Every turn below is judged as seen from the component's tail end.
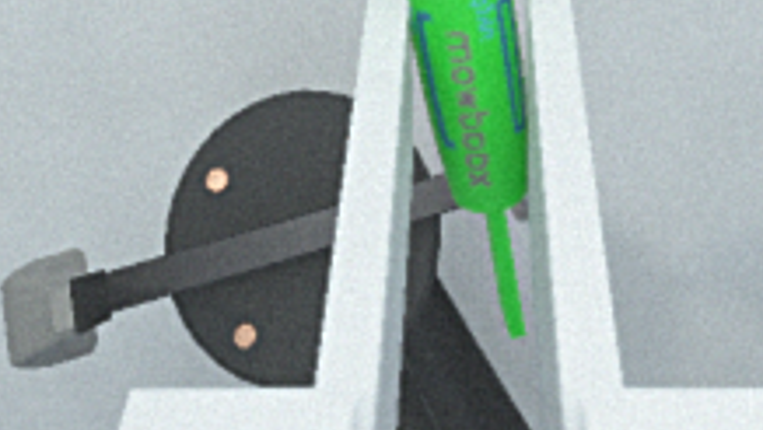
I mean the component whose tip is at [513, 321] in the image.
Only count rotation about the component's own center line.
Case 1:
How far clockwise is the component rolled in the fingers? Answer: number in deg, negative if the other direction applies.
-11

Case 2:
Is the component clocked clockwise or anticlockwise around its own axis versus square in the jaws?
Anticlockwise
